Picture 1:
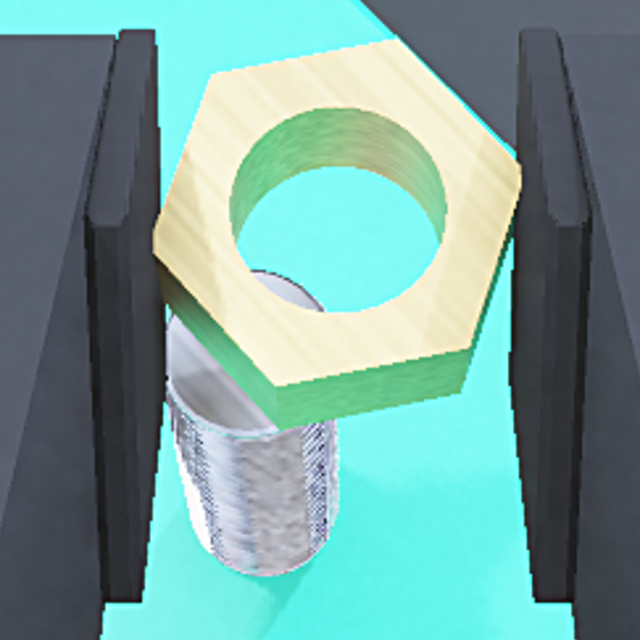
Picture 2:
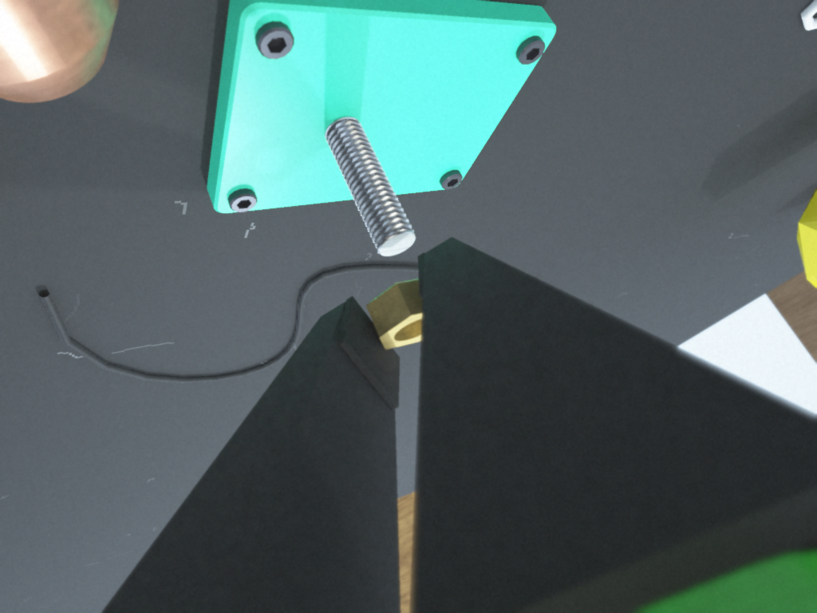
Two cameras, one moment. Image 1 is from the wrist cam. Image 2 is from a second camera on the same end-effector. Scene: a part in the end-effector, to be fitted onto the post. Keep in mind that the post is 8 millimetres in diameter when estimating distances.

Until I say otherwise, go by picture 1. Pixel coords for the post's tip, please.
[247, 350]

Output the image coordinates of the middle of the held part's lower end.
[338, 264]

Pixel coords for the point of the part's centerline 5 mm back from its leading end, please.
[338, 224]

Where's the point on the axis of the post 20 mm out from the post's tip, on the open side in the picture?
[230, 191]

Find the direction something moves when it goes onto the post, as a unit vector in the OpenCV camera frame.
[0.00, 0.34, 0.94]

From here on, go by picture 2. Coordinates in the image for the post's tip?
[397, 244]

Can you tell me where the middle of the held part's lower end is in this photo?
[400, 297]

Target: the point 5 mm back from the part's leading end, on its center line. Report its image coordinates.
[411, 320]

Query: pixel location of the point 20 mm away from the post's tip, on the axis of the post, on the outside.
[442, 337]

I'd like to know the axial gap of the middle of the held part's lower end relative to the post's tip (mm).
9.1

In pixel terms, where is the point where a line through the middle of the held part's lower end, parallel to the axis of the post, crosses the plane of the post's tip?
[381, 257]

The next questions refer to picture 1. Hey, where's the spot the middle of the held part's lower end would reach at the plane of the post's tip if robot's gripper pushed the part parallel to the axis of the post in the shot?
[338, 331]

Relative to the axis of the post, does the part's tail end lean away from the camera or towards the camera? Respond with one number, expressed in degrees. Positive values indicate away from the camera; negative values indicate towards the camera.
-1

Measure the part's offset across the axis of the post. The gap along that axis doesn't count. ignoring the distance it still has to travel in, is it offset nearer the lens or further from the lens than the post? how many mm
further from the lens, 0.6 mm

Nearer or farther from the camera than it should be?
farther

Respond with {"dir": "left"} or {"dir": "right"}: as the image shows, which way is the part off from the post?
{"dir": "right"}

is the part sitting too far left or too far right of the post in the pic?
too far right
